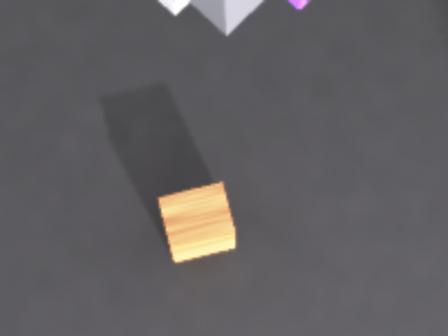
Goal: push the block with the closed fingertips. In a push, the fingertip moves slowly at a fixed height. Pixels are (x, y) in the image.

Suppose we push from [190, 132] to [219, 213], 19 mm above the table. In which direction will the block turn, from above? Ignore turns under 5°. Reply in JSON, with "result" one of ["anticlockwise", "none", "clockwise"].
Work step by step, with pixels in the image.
In the image, it goes mostly down.
The center of mass is at [197, 223].
The push's line passes right of the center of mass.
Pushing down, right of the center of mass, turns it clockwise.
Answer: {"result": "clockwise"}
